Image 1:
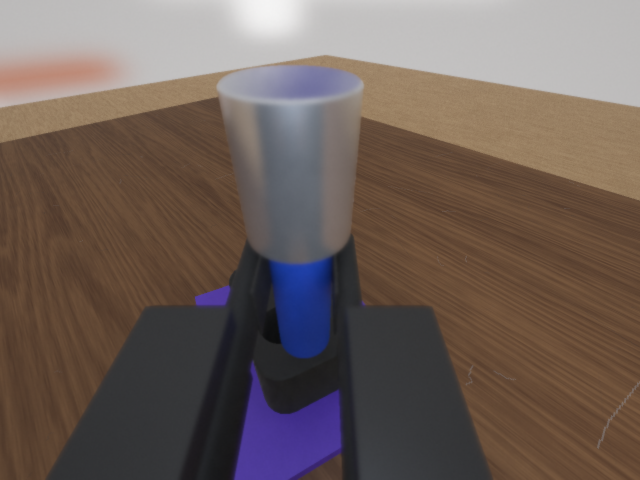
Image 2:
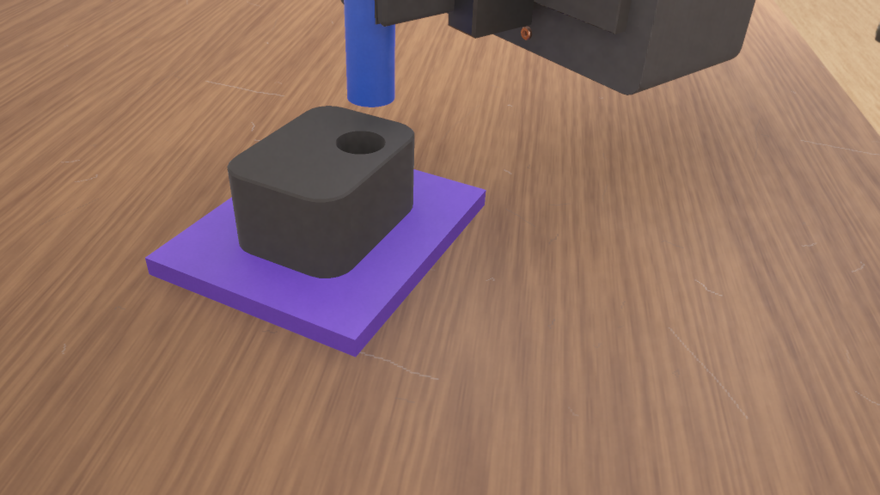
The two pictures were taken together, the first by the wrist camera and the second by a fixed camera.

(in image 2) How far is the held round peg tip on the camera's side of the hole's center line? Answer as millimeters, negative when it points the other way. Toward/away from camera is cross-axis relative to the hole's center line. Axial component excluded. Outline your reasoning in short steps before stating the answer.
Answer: Image 2: bottom at (371, 97), hole at (360, 142)
Image 1: bottom at (305, 334), hole at (281, 323)
Let g be the gap along the axis, d the offset away from image 2's camera, and s the offset to the right in image 2
s ≈ 4.1 mm
In image 2 it looks 16.3 mm out along the axis: 0.89 g + 0.47 d = 16.3
In image 1 it looks -5.3 mm out along the axis: 0.57 g - 0.59 d - 0.58 s = -5.3
Solving: g = 10.4 mm, d = 15.0 mm
=> -15.0
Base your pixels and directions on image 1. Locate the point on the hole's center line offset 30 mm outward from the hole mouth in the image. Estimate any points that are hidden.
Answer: (273, 273)
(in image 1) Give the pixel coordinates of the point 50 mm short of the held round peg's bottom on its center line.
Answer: (299, 224)
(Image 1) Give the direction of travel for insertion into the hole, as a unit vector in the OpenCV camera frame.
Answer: [0.00, 0.78, 0.63]
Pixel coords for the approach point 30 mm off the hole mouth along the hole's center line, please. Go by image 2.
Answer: (358, 62)
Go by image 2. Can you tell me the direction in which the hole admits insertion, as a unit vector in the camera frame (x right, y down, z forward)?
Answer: [-0.04, 0.81, 0.59]
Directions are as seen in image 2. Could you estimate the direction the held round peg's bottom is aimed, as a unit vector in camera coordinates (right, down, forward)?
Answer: [-0.04, 0.82, 0.58]
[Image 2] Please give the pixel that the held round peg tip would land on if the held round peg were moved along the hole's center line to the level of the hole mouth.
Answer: (371, 123)
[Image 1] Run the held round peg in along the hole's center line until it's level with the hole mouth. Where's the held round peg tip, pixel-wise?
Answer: (306, 350)
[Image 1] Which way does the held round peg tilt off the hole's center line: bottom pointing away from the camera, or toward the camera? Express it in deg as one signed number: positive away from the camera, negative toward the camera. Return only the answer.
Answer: 1
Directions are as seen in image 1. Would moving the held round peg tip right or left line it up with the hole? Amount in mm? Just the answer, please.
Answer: left, 8.4 mm
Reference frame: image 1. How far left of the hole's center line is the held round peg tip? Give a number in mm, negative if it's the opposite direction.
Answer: -8.4
